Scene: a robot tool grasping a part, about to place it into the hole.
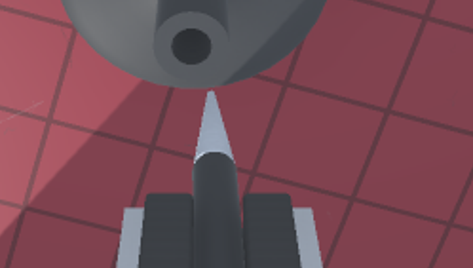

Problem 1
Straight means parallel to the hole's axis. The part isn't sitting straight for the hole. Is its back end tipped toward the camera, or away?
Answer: Toward
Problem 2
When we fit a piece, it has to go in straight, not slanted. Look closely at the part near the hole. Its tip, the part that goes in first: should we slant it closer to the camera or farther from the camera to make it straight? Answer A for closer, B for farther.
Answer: A
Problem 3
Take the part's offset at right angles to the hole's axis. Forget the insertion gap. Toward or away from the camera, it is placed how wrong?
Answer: Too far away from the camera
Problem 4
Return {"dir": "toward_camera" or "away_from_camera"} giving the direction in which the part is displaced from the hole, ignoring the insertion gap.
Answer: {"dir": "away_from_camera"}
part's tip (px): (210, 94)
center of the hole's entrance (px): (191, 46)
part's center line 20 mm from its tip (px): (213, 154)
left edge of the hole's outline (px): (171, 46)
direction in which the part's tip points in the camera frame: [-0.01, -0.26, 0.97]
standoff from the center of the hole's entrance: 0.2 mm
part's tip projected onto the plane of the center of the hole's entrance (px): (210, 93)
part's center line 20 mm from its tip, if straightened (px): (211, 165)
